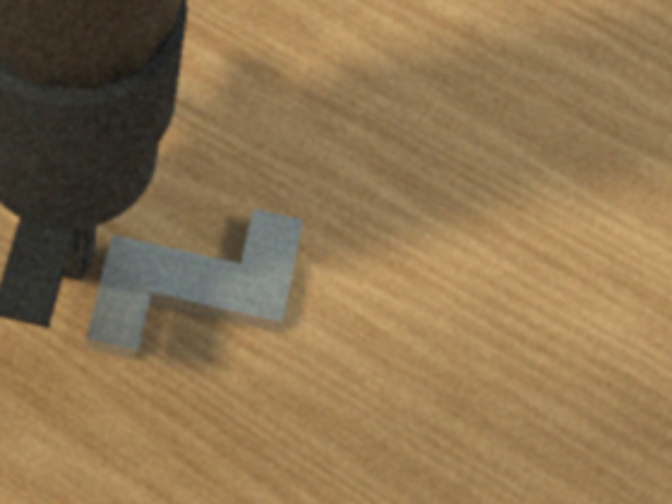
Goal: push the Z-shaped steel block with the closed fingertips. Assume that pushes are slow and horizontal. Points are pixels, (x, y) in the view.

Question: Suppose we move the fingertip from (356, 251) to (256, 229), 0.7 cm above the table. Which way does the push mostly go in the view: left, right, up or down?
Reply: left

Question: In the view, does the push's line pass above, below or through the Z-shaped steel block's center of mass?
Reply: Above it

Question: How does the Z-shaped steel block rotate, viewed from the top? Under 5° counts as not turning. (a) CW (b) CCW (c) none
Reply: b
